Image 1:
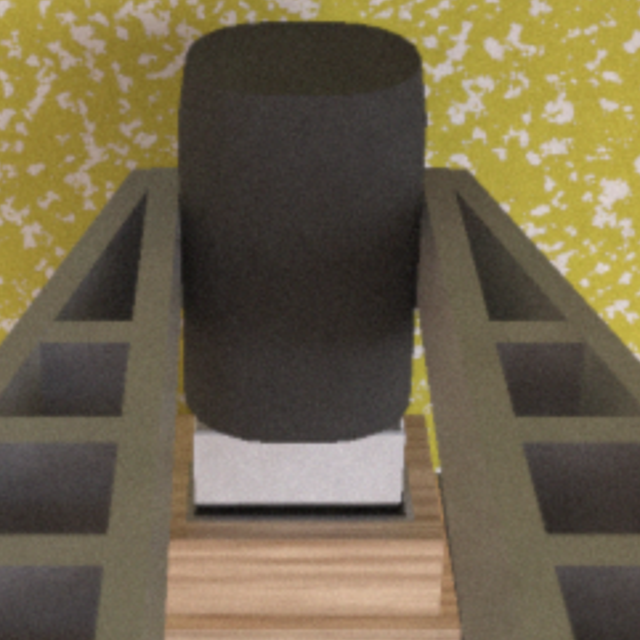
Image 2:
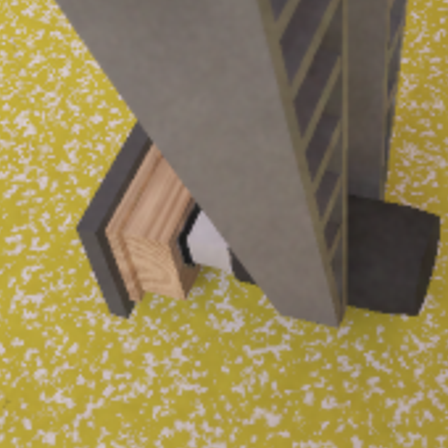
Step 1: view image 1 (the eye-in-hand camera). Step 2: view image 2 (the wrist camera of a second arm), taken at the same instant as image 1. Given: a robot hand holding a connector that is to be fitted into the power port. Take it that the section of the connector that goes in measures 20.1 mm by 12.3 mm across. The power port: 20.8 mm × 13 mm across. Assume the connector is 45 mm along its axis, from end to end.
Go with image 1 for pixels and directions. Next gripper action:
It's lined up and straight, so slide it straight in.

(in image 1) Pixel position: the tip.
(296, 464)

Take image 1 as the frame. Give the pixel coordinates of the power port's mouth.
(298, 474)

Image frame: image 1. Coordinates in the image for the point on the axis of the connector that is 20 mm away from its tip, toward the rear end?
(299, 298)

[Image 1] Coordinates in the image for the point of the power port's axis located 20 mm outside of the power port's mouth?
(301, 309)

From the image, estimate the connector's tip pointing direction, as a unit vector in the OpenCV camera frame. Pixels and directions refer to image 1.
[0.00, 0.87, 0.49]

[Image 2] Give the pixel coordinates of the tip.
(209, 219)

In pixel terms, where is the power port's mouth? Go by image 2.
(202, 219)

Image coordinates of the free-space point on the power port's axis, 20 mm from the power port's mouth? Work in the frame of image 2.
(296, 240)

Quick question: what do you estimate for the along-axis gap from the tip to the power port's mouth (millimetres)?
1

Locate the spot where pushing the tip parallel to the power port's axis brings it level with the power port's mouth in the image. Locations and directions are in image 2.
(203, 218)

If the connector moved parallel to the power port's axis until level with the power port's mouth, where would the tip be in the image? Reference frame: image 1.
(296, 475)
